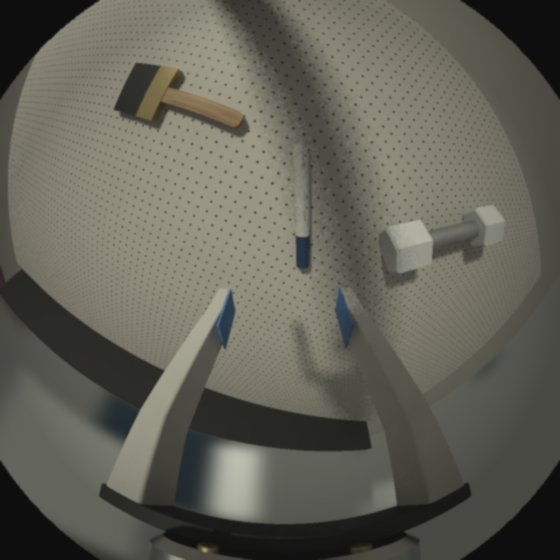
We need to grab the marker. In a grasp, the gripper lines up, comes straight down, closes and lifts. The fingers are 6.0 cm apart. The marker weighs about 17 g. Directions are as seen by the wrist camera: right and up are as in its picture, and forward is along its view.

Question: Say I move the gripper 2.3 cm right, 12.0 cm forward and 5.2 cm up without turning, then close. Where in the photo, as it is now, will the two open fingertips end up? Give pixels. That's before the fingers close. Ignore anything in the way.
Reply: (276, 245) and (327, 245)

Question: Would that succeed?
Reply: Yes.

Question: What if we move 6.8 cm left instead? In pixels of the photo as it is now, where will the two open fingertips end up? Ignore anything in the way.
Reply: (140, 297) and (219, 299)

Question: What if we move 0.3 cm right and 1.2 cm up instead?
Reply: (238, 280) and (341, 279)

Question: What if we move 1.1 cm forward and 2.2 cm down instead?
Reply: (238, 332) and (331, 331)

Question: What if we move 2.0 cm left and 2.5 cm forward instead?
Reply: (214, 296) and (298, 296)
